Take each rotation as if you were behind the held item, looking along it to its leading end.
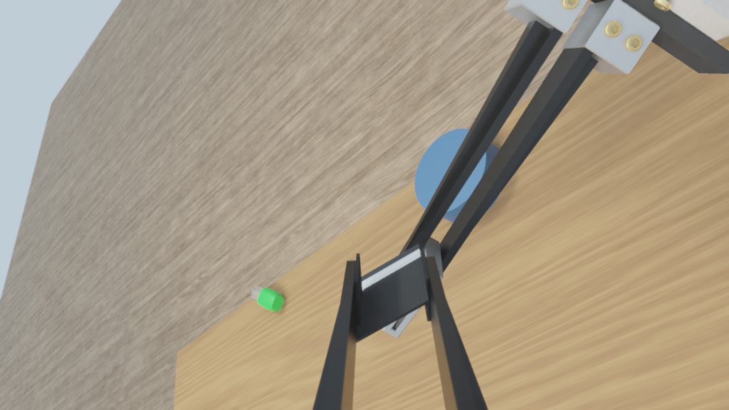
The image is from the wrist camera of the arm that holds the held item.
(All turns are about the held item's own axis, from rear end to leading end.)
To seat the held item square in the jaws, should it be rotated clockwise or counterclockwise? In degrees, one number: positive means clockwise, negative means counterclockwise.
+29.2

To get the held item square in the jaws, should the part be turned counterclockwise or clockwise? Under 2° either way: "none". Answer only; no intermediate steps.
clockwise
